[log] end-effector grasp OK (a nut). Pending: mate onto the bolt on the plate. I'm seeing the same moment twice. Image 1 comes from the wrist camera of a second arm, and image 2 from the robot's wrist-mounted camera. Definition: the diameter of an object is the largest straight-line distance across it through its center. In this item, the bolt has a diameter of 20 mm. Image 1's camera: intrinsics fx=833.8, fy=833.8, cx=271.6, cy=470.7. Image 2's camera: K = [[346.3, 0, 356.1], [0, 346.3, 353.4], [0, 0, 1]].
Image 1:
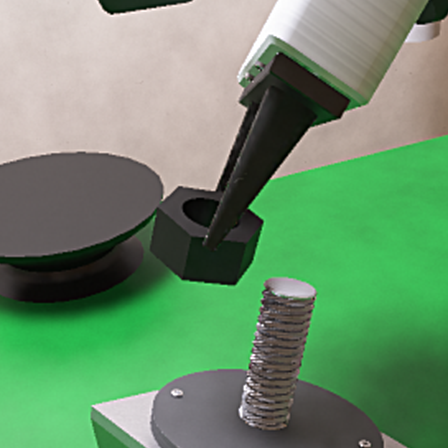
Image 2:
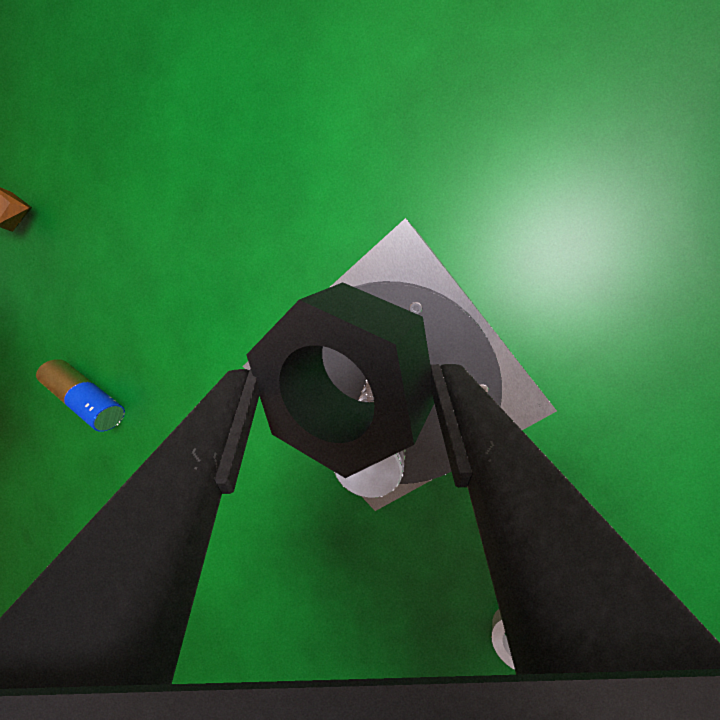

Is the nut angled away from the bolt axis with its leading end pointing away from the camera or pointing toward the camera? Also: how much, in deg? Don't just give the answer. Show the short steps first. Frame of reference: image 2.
Leading end at (361, 362)
10 mm back along its center line: (341, 380)
If it were straight, that would be at (351, 379)
The difference has a component of 5.7 px away from the camera
At about 4.45 px/mm, that's 5.7 / 4.45 = 1.3 mm
Its rear end leans asin(1.3 / 10) = 7° that way, so its leading end points toward the camera
=> 7° toward
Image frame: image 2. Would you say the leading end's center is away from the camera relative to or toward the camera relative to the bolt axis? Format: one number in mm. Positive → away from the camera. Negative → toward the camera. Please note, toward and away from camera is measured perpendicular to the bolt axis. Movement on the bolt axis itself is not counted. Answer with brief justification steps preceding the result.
Image 2: leading end at (361, 362), bolt at (366, 470)
Image 1: leading end at (201, 257), bolt at (291, 286)
Let g be the gap along the axis, d the offset away from image 2's camera, and s the offset to the right in image 2
s ≈ -10.3 mm
In image 2 it looks -22.0 mm out along the axis: 0.62 g + 0.78 d + 0.07 s = -22.0
In image 1 it looks 3.3 mm out along the axis: 0.95 g - 0.05 d + 0.3 s = 3.3
Solving: g = 5.1 mm, d = -31.3 mm
=> -31.3
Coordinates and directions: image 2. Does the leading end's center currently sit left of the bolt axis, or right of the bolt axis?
left
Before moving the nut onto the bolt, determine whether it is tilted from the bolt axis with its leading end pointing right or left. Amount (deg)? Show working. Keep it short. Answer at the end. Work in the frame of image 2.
Leading end at (361, 362)
10 mm back along its center line: (341, 380)
If it were straight, that would be at (351, 379)
The difference has a component of 9.9 px left
At about 4.92 px/mm, that's 9.9 / 4.92 = 2.0 mm
Its rear end leans asin(2.0 / 10) = 12° that way, so its leading end points right
=> 12° right
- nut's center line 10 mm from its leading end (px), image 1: (207, 232)
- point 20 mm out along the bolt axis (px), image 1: (302, 231)
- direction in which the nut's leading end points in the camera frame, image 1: [-0.26, 0.69, 0.68]
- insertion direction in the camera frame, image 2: [0.20, -0.32, 0.93]
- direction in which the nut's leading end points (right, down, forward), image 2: [0.42, -0.35, 0.84]
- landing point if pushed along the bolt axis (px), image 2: (365, 355)
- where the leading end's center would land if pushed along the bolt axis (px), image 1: (199, 271)
